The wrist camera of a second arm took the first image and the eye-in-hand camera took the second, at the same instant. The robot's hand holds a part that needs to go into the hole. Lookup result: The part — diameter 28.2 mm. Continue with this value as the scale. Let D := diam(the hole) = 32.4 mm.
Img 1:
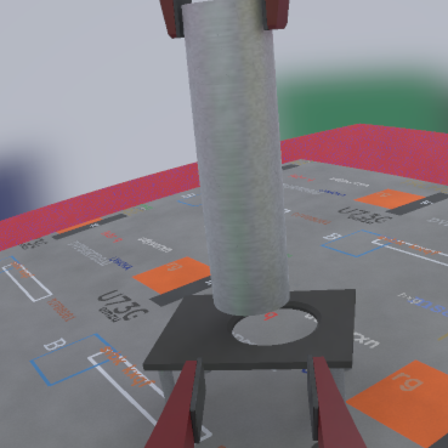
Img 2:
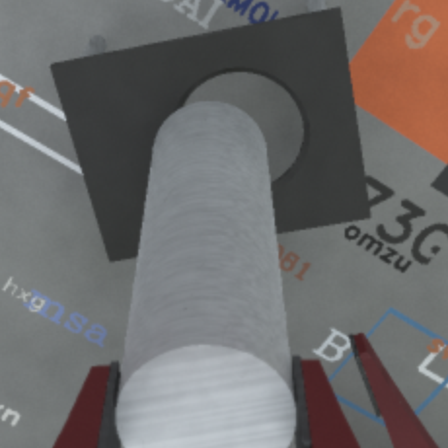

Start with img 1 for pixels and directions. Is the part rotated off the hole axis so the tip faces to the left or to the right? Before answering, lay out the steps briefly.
Tip at (251, 298)
50 mm back along its center line: (239, 165)
If it were straight, that would be at (233, 165)
The difference has a component of 5.9 px to the right
At about 2.96 px/mm, that's 5.9 / 2.96 = 2.0 mm
Its back end leans asin(2.0 / 50) = 2° that way, so its tip points to the left
=> left

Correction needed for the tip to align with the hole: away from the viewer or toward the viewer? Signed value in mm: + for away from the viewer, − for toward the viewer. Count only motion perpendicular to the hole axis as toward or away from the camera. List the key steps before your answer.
Img 1: tip at (251, 298), hole at (274, 321)
Img 2: tip at (210, 155), hole at (240, 136)
Let g be the gap along the axis, d the offset away from img 1's camera, and s the offset to the right in img 1
s ≈ -7.1 mm
In img 1 it looks 9.6 mm out along the axis: 0.89 g + 0.45 d + 0.01 s = 9.6
In img 2 it looks 5.3 mm out along the axis: 0.36 g - 0.83 d - 0.43 s = 5.3
Solving: g = 10.0 mm, d = 1.6 mm
=> -1.6

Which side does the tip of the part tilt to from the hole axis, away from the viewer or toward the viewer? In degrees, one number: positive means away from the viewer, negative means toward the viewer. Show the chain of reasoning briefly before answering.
Tip at (251, 298)
50 mm back along its center line: (239, 165)
If it were straight, that would be at (233, 165)
The difference has a component of 0.7 px toward the viewer
At about 0.6 px/mm, that's 0.7 / 0.6 = 1.2 mm
Its back end leans asin(1.2 / 50) = 1° that way, so its tip points away from the viewer
=> 1

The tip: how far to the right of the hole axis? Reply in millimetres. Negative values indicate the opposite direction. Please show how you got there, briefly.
Tip at (251, 298), hole at (274, 321)
Gap along the axis ≈ 9.9 mm
Pushed straight in, it lands at (255, 321)
Its miss has a component of 19.0 px to the left
Scale that way ≈ 2.67 px/mm
Offset = 19.0 / 2.67 = 7.1 mm
=> -7.1
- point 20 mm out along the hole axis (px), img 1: (268, 272)
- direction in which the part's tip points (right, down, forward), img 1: [0.07, 0.87, 0.48]
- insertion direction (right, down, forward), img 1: [0.11, 0.88, 0.46]
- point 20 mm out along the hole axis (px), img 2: (238, 167)
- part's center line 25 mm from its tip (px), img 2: (209, 198)
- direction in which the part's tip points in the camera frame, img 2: [-0.01, -0.53, 0.85]
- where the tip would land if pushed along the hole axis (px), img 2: (211, 140)

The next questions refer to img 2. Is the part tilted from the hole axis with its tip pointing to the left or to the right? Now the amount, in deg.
3° left

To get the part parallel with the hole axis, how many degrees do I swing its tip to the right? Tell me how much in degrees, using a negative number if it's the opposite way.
3
